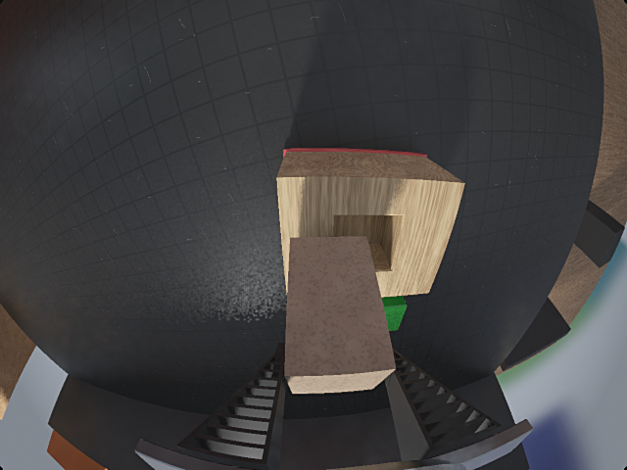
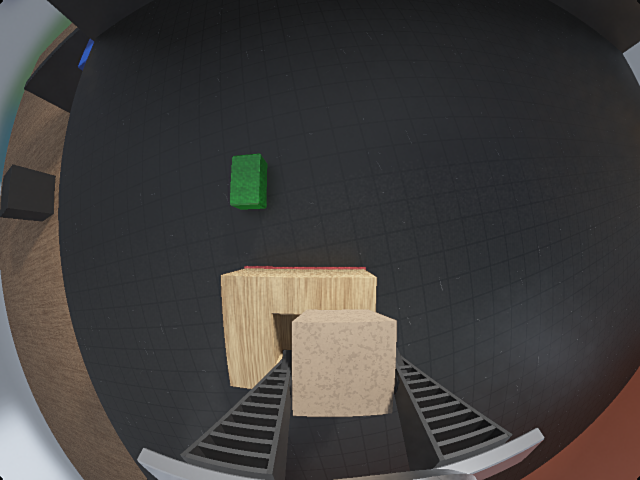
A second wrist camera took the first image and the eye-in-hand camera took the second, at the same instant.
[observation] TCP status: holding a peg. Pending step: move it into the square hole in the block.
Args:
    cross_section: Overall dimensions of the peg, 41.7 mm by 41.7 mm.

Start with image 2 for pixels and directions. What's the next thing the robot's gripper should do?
Swing the peg's back end 10.8 degrees away from the viewer, pivoting on its leading end. Move the peg 24.2 mm to the left and 7.6 mm away from the viewer. Then push it straight in.
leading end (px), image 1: x=327, y=261
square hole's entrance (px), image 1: x=365, y=246
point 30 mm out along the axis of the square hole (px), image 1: x=377, y=278
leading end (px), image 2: x=337, y=339
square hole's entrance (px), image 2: x=302, y=342
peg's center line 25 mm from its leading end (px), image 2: x=338, y=347
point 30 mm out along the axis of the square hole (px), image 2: x=297, y=360
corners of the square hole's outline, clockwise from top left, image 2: x=272, y=314, x=331, y=315, x=331, y=368, x=275, y=366
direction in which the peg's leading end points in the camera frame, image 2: [0.03, 0.21, 0.98]
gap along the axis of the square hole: 7.4 mm
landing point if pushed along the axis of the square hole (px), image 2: x=336, y=335
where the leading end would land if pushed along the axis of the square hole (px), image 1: x=326, y=254

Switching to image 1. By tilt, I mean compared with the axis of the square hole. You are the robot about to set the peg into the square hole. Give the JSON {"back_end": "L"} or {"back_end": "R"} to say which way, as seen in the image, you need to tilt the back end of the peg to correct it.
{"back_end": "R"}

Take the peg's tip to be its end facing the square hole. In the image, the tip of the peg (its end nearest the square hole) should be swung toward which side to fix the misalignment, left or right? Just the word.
left
